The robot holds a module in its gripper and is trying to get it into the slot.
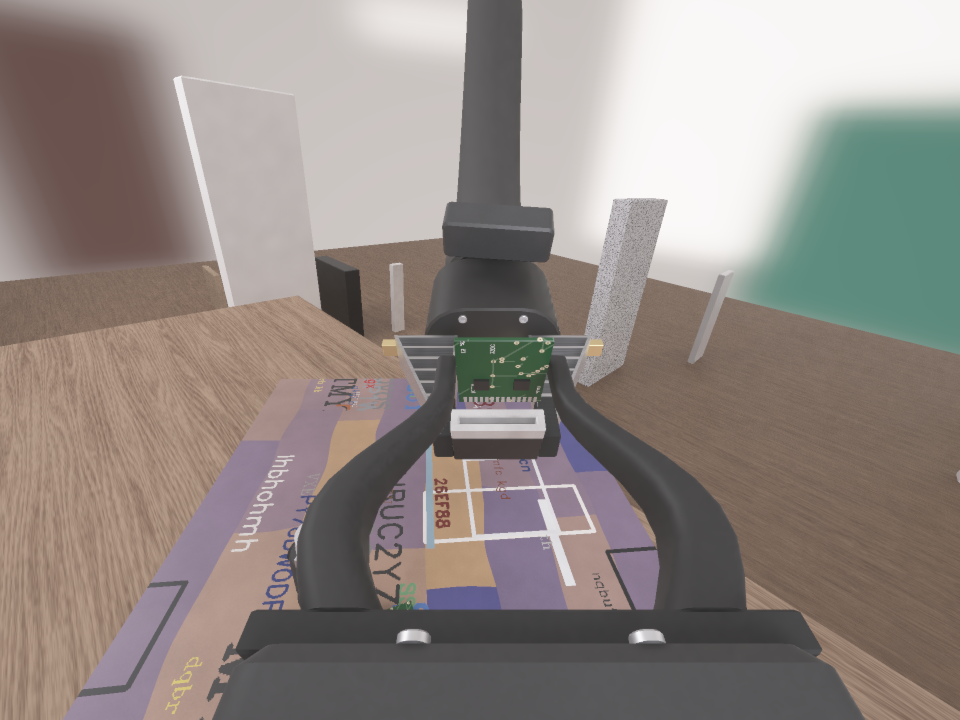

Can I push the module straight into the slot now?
Yes. It's lined up and straight, so slide it straight in.
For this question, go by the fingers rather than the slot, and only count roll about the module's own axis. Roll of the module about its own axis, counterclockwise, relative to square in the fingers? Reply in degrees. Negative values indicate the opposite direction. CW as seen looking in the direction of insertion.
0
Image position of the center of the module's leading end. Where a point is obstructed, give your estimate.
(499,400)
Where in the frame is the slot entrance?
(497,419)
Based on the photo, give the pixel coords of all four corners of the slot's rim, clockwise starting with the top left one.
(459,416), (536,416), (536,423), (459,423)
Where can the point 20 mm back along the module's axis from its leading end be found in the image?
(501,369)
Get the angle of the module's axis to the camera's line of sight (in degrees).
31
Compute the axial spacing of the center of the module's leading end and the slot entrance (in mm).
15.5
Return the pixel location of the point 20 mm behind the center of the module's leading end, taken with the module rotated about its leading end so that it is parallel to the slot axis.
(501,369)
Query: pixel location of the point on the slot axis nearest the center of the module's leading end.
(499,400)
